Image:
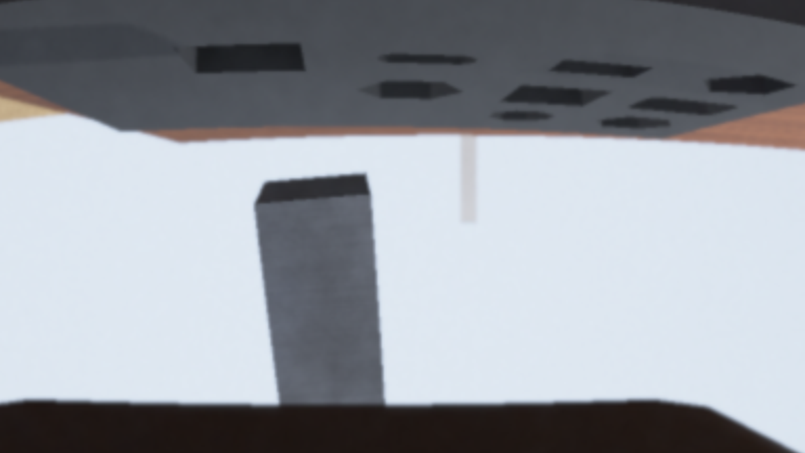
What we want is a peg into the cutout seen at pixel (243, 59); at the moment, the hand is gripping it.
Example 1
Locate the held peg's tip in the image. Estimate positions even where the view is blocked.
(313, 187)
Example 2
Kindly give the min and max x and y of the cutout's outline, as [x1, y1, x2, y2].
[171, 42, 305, 73]
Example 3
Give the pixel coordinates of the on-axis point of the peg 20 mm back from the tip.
(327, 330)
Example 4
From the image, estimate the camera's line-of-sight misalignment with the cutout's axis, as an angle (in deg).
76.4
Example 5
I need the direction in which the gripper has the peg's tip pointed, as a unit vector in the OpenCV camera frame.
[-0.08, -0.92, -0.37]
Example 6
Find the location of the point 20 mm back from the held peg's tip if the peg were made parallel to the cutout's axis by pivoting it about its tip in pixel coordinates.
(314, 342)
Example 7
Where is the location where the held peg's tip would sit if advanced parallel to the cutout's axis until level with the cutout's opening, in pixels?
(314, 53)
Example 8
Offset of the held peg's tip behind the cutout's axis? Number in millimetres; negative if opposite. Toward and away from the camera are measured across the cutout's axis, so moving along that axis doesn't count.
-4
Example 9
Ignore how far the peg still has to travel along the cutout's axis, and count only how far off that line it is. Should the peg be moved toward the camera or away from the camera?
away from the camera
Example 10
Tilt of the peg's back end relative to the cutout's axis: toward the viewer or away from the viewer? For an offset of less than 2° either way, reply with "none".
Away
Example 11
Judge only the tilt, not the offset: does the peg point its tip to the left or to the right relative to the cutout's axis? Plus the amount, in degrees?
6.0° left
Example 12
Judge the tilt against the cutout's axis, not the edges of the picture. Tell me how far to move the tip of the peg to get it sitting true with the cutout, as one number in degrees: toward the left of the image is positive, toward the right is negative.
-6.0°
